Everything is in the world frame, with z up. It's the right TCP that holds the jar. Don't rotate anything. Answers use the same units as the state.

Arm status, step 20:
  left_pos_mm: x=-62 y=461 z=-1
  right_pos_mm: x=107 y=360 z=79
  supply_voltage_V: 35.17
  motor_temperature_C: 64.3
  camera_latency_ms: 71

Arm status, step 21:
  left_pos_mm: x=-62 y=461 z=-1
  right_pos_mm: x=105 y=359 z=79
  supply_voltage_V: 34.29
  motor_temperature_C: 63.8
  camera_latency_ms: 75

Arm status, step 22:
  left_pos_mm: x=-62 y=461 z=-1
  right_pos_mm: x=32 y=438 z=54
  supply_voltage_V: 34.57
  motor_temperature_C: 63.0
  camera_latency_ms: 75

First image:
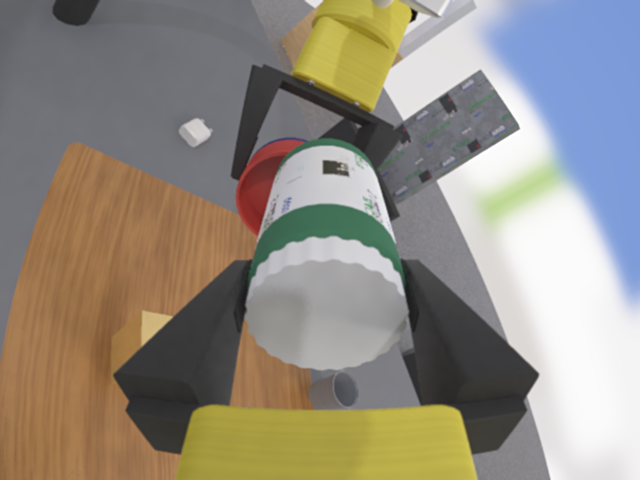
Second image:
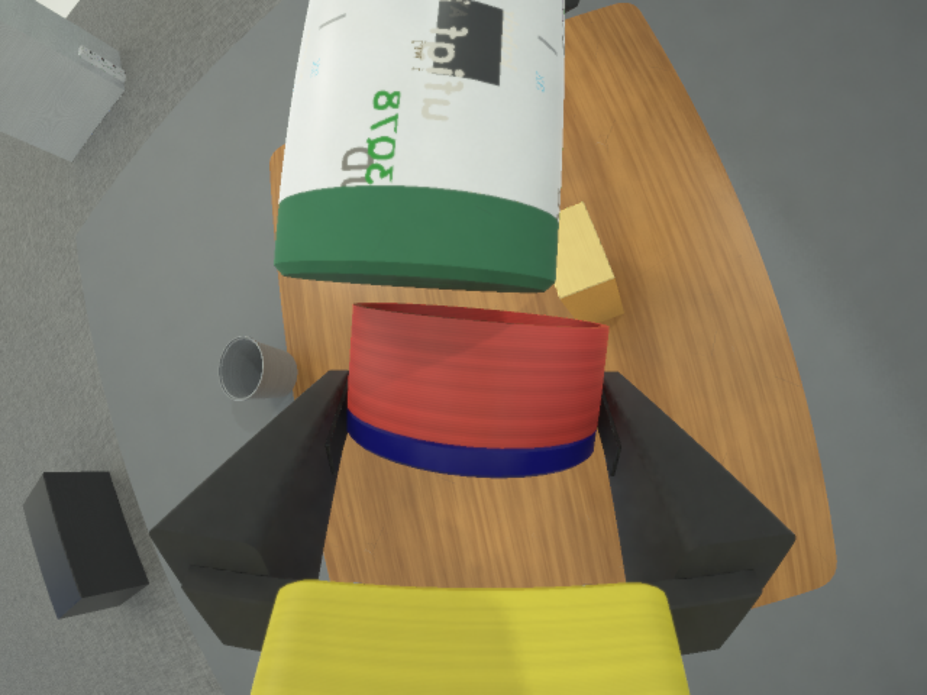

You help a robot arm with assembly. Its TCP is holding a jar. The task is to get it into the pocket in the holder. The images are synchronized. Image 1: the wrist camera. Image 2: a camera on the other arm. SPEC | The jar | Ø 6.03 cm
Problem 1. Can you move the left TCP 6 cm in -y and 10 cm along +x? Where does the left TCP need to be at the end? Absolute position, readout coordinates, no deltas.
x=38 y=401 z=-1
